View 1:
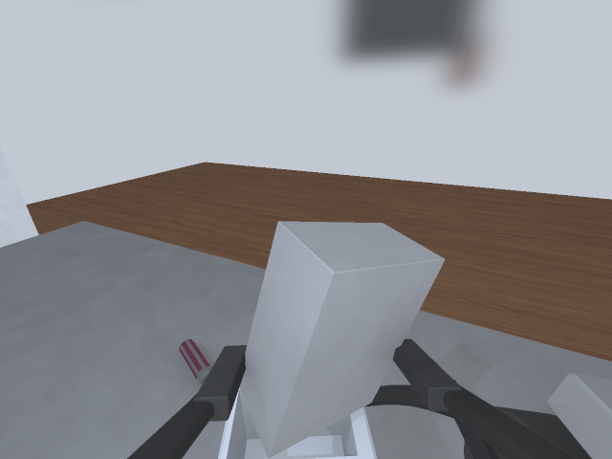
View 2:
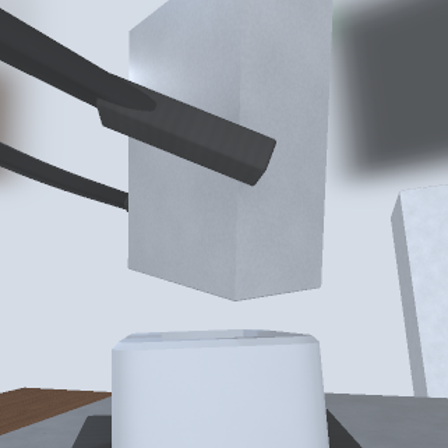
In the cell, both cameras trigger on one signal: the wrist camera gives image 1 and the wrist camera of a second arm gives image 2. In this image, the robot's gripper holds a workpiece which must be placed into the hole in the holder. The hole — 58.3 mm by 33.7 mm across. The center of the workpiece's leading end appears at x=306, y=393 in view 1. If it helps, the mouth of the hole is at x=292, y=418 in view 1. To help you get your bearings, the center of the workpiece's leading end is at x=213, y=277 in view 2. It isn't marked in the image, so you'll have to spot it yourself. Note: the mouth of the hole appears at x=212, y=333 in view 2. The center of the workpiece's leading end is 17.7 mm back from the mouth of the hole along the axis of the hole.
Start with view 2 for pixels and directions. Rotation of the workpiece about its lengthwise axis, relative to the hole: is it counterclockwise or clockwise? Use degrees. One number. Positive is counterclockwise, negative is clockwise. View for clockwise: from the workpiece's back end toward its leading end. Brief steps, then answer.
Across its leading end, its midline runs from x=170, y=282 to x=251, y=273
Matched to the hole, that would run from x=163, y=277 to x=263, y=277
So it's rolled about 30° counterclockwise
Final answer: 30
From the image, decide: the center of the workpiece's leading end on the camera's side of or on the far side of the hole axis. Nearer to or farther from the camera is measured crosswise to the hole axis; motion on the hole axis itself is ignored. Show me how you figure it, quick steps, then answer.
View 2: leading end at x=213, y=277, hole at x=212, y=333
View 1: leading end at x=306, y=393, hole at x=292, y=418
Let g be the gap along the axis, d the offset away from view 2's camera, and s the offset to the right in view 2
s ≈ 1.4 mm
In view 2 it looks 17.4 mm out along the axis: 1.0 g + 0.04 d = 17.4
In view 1 it looks 7.5 mm across the axis (right is positive): -0.98 d + 0.19 s = 7.5
Solving: g = 17.7 mm, d = -7.4 mm
Final answer: camera's side
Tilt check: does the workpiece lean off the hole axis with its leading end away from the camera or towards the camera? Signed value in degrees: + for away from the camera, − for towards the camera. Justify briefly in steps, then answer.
If it were straight, the workpiece would be seen about 95° from end-on
It's seen about 80° from end-on
Its back end leans 95 - 80 = 15° towards the camera, so its leading end points away from the camera
Final answer: 15
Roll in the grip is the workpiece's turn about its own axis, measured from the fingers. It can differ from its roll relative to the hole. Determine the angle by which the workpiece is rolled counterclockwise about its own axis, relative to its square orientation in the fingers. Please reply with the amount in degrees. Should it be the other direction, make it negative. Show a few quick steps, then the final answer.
Across its leading end, its midline runs from x=170, y=282 to x=251, y=273
Square in the fingers, that would run from x=163, y=277 to x=263, y=277
So it's rolled about 30° counterclockwise
Final answer: 30
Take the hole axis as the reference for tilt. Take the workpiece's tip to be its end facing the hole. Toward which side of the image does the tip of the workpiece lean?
Left
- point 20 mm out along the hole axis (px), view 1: x=290, y=391
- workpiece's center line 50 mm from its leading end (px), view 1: x=338, y=310
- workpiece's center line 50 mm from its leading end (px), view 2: x=217, y=118
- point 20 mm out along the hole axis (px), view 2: x=209, y=273
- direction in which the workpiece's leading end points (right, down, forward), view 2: [-0.02, 1.00, 0.07]
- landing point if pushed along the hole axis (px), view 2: x=216, y=334
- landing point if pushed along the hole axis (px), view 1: x=307, y=417
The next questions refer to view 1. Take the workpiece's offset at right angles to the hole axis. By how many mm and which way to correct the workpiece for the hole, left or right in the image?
7.5 mm left
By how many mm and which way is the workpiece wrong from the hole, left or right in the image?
7.5 mm right
